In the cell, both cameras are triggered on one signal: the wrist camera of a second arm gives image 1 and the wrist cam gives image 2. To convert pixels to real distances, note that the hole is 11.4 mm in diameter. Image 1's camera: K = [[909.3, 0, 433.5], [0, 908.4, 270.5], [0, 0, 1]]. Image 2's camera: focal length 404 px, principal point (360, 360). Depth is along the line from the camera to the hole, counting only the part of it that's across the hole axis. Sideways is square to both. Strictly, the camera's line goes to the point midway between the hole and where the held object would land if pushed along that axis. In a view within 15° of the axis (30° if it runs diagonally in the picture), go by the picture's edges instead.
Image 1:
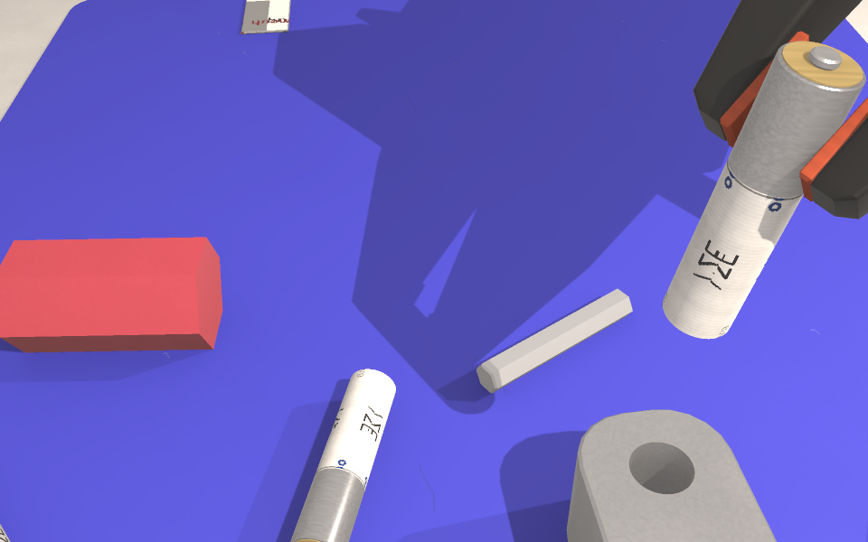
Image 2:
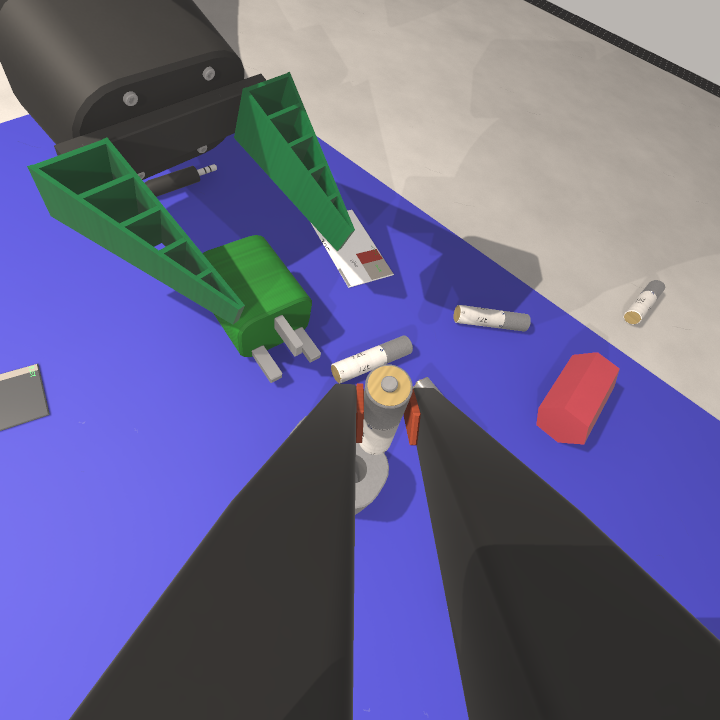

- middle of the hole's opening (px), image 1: (661, 467)
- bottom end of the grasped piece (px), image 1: (695, 314)
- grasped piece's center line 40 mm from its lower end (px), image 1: (808, 91)
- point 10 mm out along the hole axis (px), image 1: (670, 430)
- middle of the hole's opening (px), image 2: (352, 468)
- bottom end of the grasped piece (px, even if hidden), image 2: (375, 438)
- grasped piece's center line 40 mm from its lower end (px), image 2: (387, 392)
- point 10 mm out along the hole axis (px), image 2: (357, 461)
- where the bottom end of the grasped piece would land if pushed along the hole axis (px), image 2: (353, 467)
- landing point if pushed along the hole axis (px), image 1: (659, 467)
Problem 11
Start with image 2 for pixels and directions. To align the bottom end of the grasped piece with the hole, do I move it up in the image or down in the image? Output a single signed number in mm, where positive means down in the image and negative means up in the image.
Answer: 0.3
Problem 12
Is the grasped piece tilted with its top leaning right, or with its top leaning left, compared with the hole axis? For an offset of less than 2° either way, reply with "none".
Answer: left
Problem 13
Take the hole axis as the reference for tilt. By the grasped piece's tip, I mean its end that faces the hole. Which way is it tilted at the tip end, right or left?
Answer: right
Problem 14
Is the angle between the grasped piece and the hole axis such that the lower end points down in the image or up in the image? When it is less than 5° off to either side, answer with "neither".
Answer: neither
